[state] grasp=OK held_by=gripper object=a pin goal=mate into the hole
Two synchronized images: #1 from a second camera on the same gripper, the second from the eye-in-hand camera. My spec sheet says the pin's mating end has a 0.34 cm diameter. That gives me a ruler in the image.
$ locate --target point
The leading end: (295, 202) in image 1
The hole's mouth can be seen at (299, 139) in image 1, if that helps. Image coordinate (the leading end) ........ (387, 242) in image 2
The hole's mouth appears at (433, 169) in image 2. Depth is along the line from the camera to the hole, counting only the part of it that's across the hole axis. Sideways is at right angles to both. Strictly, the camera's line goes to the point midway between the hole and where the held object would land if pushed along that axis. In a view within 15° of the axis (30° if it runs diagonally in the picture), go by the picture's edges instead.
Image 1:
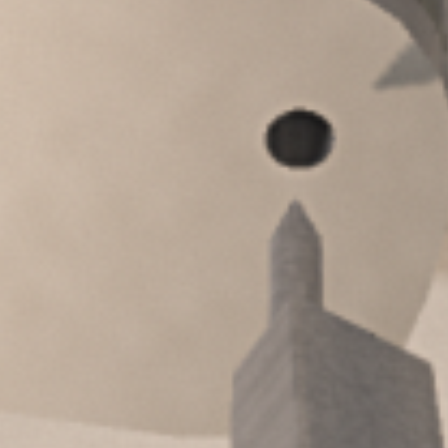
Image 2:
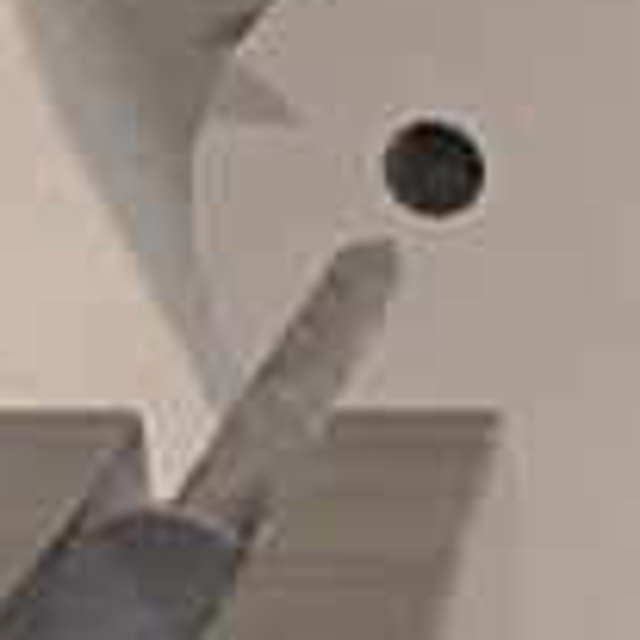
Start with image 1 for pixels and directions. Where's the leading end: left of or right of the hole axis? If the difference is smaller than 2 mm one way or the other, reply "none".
none

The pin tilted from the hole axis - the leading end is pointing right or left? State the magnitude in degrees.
0.0°

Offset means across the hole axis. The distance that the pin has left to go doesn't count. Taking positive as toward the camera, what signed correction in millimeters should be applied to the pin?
-0.7 mm

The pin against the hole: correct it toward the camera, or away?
away

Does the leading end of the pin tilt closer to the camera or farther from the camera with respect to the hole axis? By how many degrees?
0.0°
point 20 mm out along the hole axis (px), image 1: (300, 296)
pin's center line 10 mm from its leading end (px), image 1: (295, 284)
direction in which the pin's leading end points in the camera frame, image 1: [0.02, -0.55, 0.84]
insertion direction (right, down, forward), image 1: [0.02, -0.55, 0.84]
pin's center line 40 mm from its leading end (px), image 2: (174, 583)
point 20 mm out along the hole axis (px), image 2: (350, 302)
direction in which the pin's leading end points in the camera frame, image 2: [0.00, -0.40, 0.92]
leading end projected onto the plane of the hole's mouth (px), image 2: (425, 181)
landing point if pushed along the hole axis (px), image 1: (295, 131)
